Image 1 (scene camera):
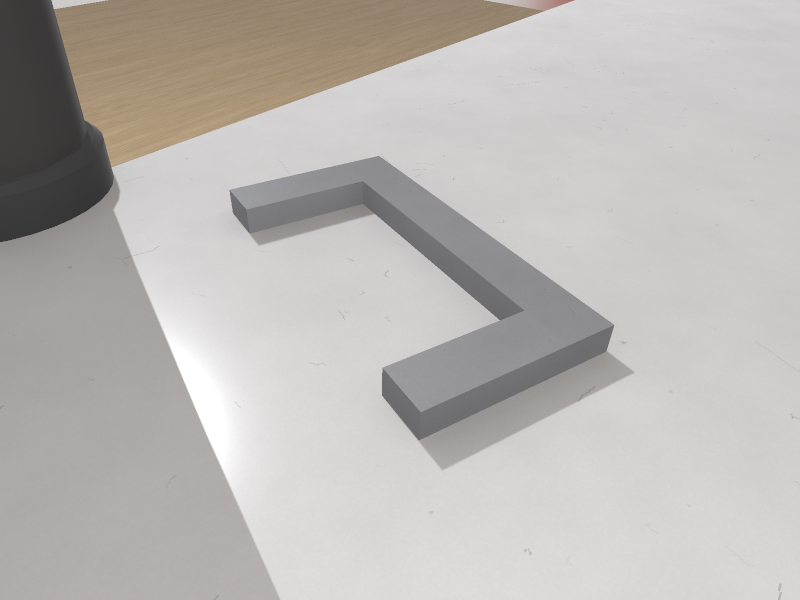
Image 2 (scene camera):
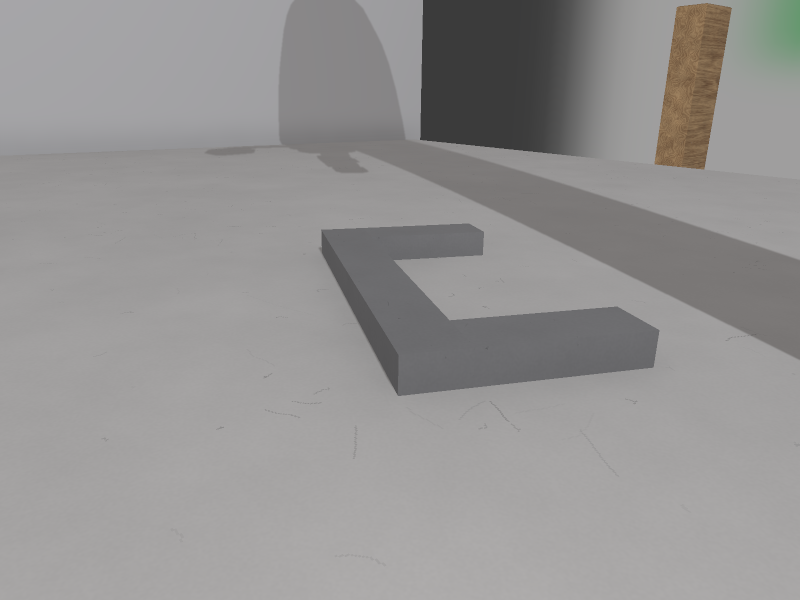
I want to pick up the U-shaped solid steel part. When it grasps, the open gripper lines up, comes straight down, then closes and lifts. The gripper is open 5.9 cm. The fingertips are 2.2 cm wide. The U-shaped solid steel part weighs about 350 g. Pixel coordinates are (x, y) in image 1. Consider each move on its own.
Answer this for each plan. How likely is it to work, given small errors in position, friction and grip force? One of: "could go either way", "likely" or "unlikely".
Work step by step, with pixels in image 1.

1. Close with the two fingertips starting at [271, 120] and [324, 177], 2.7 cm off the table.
Way in: clear.
Between the pads: nothing. They close 1.7 cm short of it.
Answer: unlikely

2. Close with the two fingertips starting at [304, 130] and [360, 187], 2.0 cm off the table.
Way in: clear.
Between the pads: nothing. They close 1.0 cm short of it.
Answer: unlikely
